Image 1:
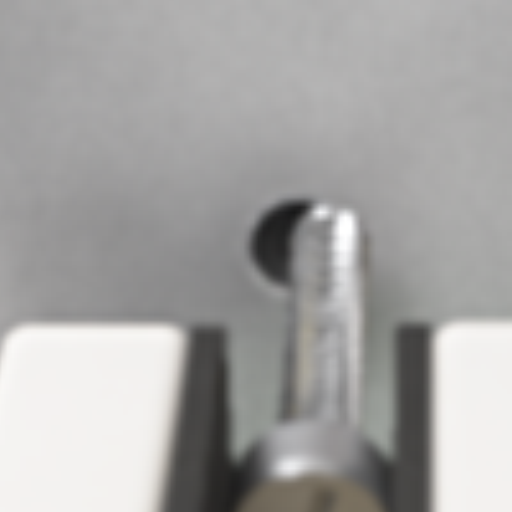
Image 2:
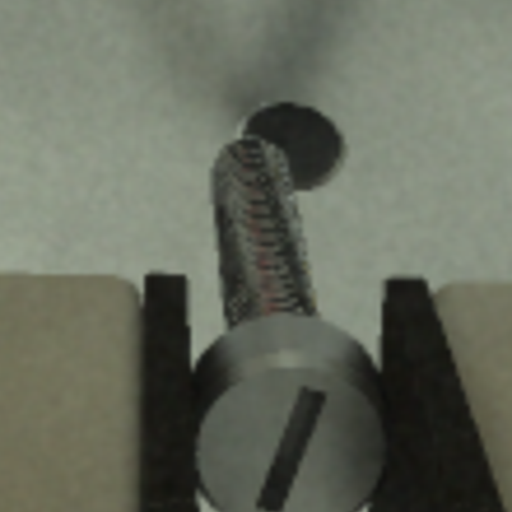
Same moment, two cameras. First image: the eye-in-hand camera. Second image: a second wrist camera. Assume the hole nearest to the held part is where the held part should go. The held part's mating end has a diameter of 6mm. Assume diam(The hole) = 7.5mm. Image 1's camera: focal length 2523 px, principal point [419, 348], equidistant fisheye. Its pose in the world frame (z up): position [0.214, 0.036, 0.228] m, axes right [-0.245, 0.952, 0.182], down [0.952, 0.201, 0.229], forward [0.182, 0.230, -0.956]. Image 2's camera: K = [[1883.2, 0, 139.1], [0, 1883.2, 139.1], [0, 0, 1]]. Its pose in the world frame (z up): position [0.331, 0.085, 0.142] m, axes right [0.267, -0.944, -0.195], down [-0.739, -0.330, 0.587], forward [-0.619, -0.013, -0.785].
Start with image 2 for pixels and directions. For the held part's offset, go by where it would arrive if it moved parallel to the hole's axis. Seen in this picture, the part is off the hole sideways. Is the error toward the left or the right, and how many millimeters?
Toward the left, 2 mm
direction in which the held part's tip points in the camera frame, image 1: [0.00, -0.51, 0.86]
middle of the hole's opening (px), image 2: [290, 147]
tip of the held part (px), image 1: [332, 238]
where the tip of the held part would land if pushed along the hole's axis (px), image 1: [327, 232]
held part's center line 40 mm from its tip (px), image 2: [288, 434]
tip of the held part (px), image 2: [249, 172]
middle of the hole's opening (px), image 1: [295, 245]
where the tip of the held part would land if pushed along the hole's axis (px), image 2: [254, 153]

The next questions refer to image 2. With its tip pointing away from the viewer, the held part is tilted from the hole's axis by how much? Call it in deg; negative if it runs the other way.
18

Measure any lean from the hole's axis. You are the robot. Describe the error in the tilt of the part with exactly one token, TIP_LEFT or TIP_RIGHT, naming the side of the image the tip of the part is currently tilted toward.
TIP_LEFT

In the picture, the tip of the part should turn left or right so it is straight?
right
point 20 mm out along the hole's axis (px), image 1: [332, 297]
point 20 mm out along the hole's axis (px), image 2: [250, 323]

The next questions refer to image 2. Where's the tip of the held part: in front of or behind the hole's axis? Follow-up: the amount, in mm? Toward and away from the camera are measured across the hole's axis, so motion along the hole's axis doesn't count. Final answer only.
behind, 1 mm

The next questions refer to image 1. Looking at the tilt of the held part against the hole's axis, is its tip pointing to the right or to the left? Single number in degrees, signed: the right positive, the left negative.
10

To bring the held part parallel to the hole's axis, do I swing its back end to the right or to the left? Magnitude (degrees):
right, 10°
